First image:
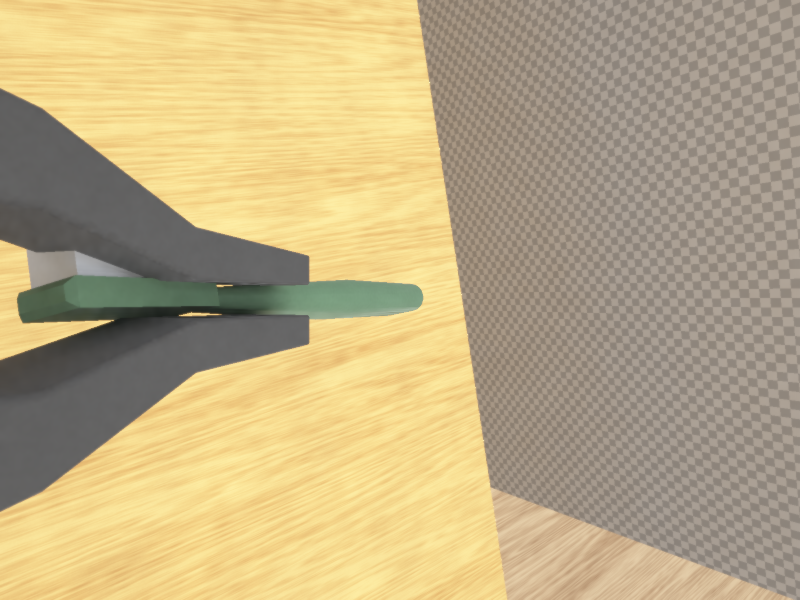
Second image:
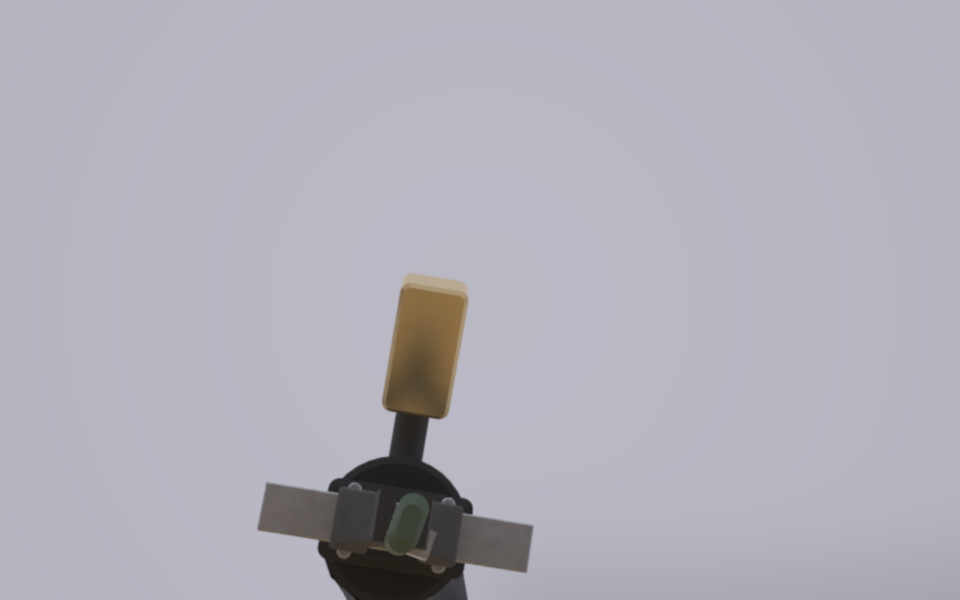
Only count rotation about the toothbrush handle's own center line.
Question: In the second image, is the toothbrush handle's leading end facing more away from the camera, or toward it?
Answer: toward
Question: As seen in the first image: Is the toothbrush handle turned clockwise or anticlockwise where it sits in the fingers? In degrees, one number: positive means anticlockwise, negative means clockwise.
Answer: 11
